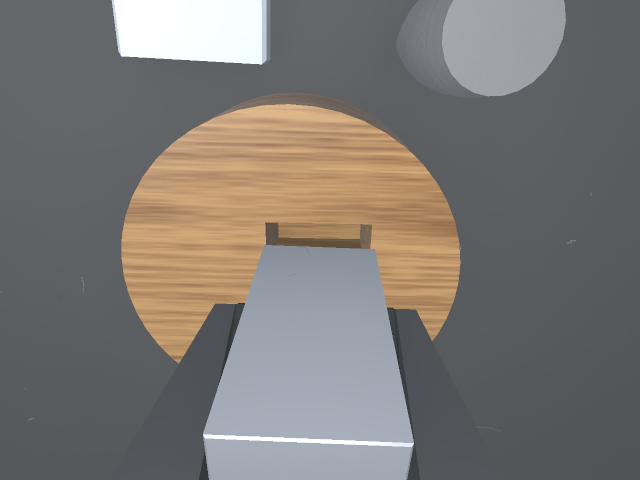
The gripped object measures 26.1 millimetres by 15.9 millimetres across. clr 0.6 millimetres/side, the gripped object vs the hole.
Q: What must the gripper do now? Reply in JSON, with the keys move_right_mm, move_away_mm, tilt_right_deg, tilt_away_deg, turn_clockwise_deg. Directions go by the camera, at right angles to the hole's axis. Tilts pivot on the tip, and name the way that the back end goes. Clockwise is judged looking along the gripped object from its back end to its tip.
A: {"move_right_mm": -0.3, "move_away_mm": -1.4, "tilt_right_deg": 1, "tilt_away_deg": -2, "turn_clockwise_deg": -1}

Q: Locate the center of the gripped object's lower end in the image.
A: (318, 275)

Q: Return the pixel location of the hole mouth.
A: (318, 253)

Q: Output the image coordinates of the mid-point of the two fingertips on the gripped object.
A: (315, 314)

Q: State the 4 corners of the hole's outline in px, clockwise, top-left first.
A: (265, 222), (372, 224), (367, 282), (267, 280)

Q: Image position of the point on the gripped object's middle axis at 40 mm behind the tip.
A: (311, 407)

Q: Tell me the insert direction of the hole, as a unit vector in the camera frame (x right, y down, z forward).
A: [0.01, -0.40, 0.92]

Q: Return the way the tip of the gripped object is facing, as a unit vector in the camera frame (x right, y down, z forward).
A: [0.02, -0.44, 0.90]

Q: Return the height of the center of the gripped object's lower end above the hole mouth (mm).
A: 9.4 mm

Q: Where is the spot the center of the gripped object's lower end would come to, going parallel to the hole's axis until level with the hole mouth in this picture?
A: (319, 258)
